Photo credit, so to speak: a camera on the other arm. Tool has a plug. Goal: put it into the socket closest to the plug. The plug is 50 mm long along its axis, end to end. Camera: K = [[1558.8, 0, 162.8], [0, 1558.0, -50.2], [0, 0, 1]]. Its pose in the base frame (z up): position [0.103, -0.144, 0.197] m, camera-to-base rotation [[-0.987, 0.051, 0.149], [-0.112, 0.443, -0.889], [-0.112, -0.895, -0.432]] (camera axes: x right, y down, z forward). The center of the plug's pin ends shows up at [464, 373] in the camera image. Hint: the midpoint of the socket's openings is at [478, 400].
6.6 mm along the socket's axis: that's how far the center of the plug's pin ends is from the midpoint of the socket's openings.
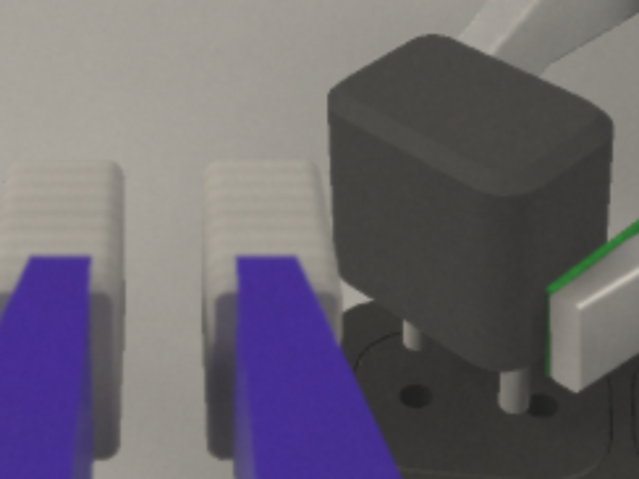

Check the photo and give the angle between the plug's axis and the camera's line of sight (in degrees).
47°

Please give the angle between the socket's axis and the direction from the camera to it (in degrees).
48°

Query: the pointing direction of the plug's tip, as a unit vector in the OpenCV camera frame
[0.09, 0.88, 0.47]

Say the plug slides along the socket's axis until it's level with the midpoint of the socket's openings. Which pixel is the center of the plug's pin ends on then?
[465, 407]

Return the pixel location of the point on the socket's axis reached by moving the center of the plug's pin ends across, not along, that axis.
[477, 367]

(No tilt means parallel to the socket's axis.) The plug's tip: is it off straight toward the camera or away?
Away, by 2°.

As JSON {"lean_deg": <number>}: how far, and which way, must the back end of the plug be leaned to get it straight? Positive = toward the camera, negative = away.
{"lean_deg": -2}

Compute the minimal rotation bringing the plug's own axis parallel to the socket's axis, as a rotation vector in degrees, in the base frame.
[2, 2, 0]

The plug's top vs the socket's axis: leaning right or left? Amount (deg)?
right, 2°

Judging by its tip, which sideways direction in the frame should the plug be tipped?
Right

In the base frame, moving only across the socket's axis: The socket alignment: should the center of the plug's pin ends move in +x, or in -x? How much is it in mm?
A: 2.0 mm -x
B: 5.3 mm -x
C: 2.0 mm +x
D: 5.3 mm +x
A

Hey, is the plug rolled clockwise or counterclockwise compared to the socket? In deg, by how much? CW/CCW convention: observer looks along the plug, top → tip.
clockwise, 37°

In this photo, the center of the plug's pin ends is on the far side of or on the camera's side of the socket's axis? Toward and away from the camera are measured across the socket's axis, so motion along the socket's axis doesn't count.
camera's side

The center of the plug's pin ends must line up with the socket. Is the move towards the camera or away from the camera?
away

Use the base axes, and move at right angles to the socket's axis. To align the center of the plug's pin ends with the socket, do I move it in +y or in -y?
-y

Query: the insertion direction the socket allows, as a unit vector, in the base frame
[0.00, 0.00, -1.00]

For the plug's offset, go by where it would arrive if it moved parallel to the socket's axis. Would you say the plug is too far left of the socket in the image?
Yes
